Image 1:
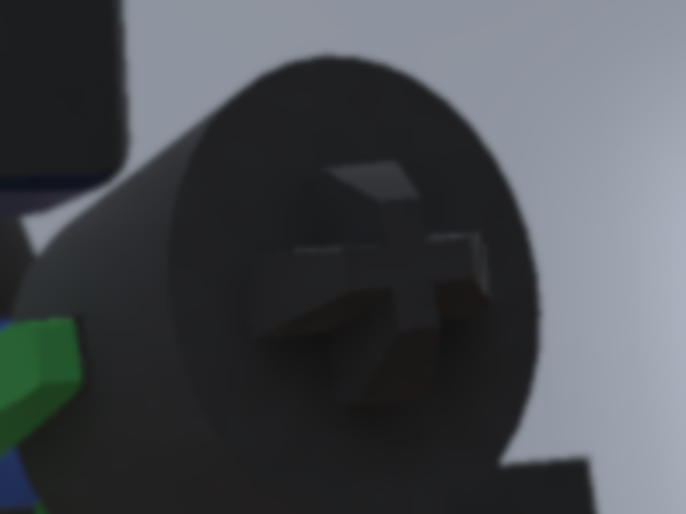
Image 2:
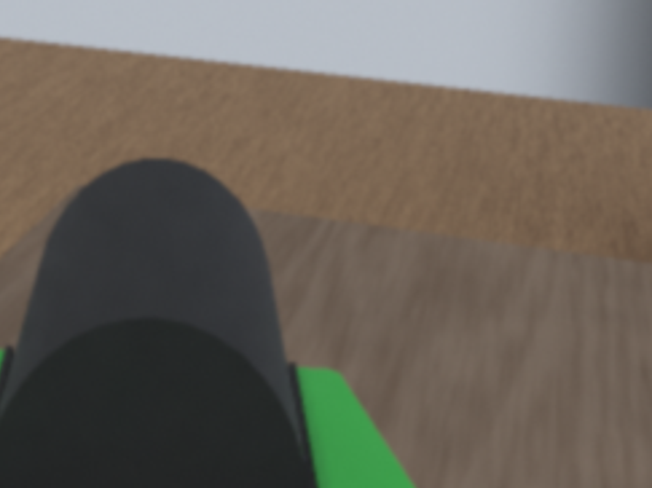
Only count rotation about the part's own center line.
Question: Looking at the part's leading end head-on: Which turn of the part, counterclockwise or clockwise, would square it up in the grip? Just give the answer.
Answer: clockwise
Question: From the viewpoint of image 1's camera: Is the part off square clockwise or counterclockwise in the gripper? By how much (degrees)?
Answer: 2° counterclockwise
